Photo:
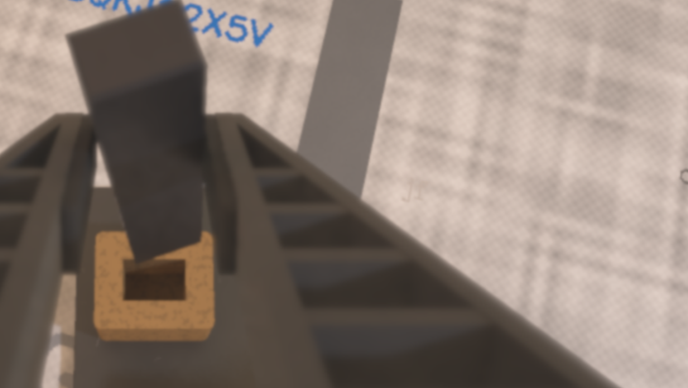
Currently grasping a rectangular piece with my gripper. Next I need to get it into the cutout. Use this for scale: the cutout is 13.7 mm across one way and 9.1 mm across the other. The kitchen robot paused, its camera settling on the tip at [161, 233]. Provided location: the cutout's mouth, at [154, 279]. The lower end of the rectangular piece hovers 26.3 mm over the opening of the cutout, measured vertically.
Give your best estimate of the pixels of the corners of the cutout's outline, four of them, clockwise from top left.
[122, 258], [185, 258], [186, 300], [122, 300]
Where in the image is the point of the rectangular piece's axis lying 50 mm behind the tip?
[150, 152]
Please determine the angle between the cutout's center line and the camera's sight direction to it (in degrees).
10 deg
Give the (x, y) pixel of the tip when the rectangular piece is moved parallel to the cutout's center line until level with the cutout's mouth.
[160, 260]
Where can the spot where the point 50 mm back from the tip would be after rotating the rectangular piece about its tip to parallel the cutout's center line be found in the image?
[165, 154]
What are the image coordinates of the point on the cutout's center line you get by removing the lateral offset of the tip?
[154, 255]
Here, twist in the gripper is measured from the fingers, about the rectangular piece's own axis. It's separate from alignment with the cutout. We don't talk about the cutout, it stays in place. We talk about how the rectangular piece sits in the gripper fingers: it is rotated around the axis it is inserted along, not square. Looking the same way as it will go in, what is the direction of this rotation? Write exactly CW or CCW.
CCW
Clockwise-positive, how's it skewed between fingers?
-19°
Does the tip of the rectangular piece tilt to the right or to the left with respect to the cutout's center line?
Right
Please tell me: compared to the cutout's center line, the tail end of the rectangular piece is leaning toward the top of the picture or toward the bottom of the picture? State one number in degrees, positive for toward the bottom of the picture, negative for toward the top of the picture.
0
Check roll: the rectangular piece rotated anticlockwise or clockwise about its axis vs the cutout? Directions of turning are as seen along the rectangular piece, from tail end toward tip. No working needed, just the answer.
Anticlockwise
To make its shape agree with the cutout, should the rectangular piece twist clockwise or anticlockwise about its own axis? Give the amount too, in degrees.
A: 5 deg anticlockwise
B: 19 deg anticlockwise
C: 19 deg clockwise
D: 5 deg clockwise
C
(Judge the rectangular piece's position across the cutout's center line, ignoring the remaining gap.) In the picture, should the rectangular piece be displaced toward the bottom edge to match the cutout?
Yes
